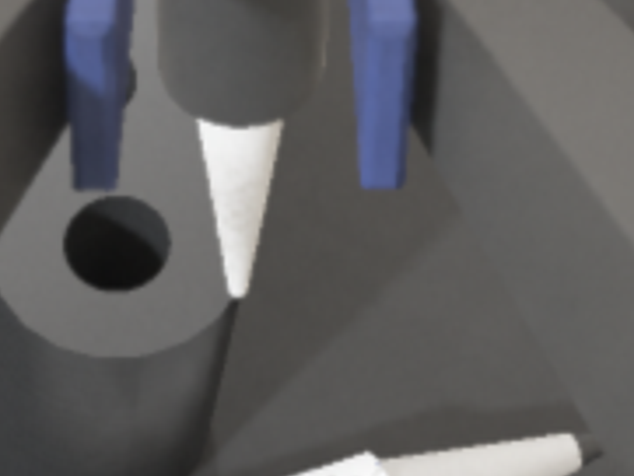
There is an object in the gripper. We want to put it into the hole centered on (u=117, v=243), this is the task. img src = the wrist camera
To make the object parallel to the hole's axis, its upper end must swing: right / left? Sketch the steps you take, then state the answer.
Bottom at (238, 288)
30 mm back along its center line: (241, 76)
If it were straight, that would be at (285, 82)
The difference has a component of 44.1 px left
At about 14.26 px/mm, that's 44.1 / 14.26 = 3.1 mm
Its upper end leans asin(3.1 / 30) = 6° that way, so its bottom points right
So: Right
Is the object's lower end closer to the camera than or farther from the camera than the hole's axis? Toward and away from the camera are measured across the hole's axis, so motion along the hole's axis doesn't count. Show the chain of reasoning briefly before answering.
Bottom at (238, 288), hole at (117, 243)
Gap along the axis ≈ 1.4 mm
Pushed straight in, it lands at (236, 296)
Its miss has a component of 35.0 px closer to the camera
Scale that way ≈ 11.27 px/mm
Offset = 35.0 / 11.27 = 3.1 mm
So: Closer
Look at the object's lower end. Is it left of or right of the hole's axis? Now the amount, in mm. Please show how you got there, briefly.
Bottom at (238, 288), hole at (117, 243)
Gap along the axis ≈ 1.4 mm
Pushed straight in, it lands at (236, 296)
Its miss has a component of 126.7 px right
Scale that way ≈ 12.24 px/mm
Offset = 126.7 / 12.24 = 10.4 mm
So: 10.4 mm right
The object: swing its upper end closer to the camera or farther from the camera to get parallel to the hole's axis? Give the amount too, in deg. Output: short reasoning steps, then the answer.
If it were straight, the object would be seen about 28° from end-on
It's seen about 28° from end-on
Its upper end leans 28 - 28 = 0°
So: 0 degrees
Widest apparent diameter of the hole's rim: 108 px
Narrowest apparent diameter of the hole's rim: 97 px
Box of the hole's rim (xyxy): [63, 195, 170, 292]
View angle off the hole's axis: 29 degrees
